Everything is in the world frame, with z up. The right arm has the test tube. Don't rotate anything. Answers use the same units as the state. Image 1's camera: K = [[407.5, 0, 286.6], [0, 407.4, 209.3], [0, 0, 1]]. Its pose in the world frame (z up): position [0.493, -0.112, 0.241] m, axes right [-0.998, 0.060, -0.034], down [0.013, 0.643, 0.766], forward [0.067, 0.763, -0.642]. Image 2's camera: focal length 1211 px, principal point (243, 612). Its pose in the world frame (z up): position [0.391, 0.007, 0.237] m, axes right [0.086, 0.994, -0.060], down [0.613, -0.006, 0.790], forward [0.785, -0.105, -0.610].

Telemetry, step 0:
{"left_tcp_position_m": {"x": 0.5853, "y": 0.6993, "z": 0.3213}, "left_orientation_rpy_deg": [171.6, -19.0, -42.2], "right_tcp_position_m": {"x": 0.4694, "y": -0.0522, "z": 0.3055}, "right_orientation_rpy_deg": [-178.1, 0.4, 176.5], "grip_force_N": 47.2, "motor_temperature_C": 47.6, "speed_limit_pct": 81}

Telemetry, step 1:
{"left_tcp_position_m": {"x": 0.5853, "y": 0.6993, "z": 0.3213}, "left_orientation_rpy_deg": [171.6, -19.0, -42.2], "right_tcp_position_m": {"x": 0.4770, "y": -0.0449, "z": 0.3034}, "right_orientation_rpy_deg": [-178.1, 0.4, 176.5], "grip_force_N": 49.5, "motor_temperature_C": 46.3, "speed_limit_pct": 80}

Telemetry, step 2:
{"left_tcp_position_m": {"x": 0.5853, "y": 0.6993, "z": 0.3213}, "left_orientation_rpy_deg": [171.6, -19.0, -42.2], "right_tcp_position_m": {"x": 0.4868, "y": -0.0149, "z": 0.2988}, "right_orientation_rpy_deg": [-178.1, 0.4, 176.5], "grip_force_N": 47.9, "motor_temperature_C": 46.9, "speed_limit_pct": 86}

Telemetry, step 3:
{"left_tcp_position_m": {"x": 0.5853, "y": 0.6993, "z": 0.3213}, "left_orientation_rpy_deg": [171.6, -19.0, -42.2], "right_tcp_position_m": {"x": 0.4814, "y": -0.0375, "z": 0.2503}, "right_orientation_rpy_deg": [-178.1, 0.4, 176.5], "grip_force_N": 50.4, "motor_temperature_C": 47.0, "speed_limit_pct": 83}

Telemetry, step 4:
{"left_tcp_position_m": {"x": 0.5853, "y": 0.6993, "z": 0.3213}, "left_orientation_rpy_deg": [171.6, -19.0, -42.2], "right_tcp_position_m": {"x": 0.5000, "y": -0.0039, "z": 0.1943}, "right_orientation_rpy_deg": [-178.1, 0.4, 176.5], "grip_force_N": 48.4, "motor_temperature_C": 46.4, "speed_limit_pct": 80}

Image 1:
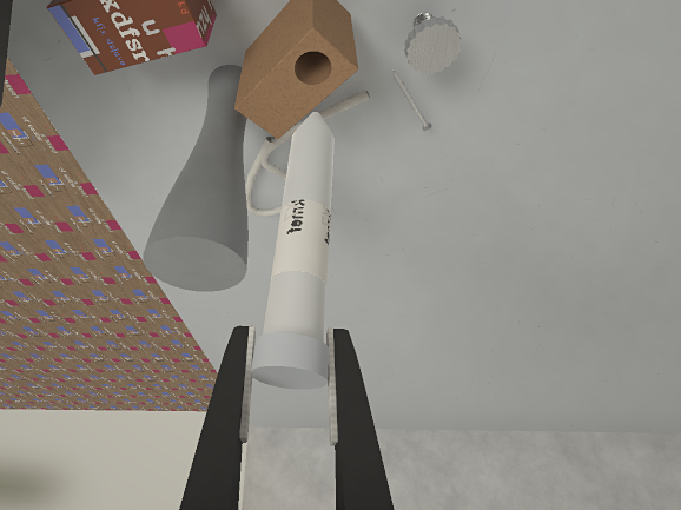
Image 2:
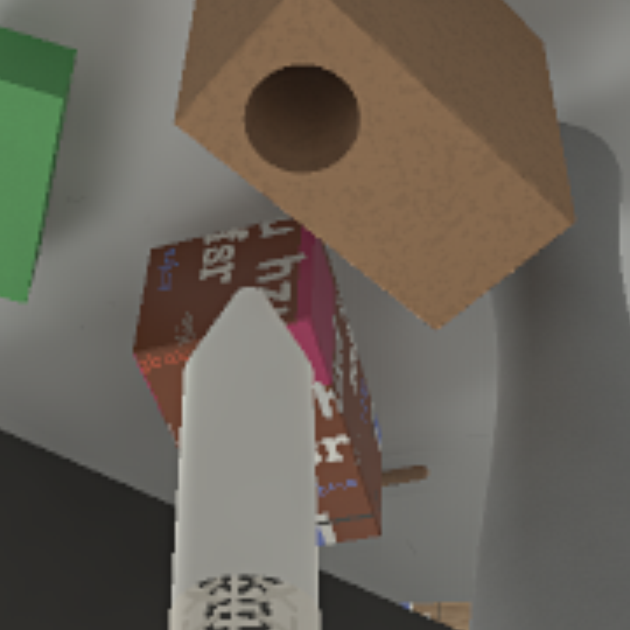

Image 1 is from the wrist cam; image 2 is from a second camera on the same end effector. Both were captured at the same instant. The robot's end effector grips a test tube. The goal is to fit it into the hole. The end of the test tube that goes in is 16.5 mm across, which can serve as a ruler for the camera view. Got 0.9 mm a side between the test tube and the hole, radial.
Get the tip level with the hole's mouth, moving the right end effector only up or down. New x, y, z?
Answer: {"x": 0.5000, "y": -0.0039, "z": 0.1495}

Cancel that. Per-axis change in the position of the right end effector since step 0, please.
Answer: {"x": 0.0306, "y": 0.0483, "z": -0.1112}
